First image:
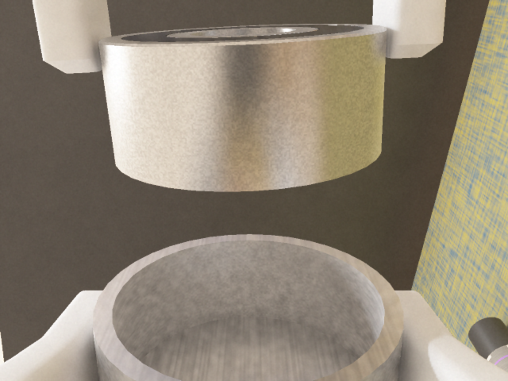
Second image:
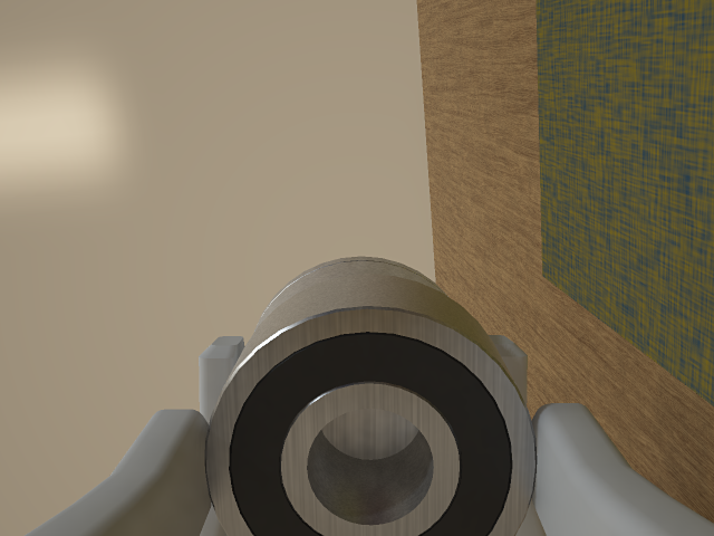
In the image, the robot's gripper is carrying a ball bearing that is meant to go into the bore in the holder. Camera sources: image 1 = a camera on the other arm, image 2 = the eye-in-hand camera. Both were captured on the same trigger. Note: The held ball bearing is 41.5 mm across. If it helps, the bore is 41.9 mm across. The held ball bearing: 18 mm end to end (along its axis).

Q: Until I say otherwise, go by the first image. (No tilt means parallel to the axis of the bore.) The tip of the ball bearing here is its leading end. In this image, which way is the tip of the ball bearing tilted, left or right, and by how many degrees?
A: Right, 2 degrees

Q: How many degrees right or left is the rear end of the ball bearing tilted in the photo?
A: 2° left.

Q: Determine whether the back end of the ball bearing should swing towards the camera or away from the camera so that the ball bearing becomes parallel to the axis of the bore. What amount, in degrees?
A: 0 degrees

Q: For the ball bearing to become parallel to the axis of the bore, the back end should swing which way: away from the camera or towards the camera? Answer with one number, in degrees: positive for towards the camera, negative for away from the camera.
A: 0

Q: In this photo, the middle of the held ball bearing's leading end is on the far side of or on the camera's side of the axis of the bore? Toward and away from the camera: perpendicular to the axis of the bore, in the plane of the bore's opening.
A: Far side

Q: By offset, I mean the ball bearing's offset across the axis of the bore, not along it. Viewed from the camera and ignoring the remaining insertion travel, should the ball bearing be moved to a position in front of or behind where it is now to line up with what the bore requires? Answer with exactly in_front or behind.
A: in_front
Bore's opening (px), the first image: (248, 296)
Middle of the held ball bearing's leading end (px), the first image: (248, 146)
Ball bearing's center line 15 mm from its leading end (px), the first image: (243, 49)
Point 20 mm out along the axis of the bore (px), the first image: (248, 176)
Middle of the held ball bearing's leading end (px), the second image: (370, 410)
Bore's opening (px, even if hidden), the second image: (364, 409)
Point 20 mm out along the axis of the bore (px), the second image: (369, 460)
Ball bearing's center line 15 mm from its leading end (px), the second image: (370, 458)
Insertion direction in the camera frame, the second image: [-0.03, -0.20, 0.98]
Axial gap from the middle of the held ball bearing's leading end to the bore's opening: 22.1 mm
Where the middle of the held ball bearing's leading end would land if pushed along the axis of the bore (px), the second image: (364, 361)
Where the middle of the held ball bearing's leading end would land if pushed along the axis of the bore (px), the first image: (248, 269)
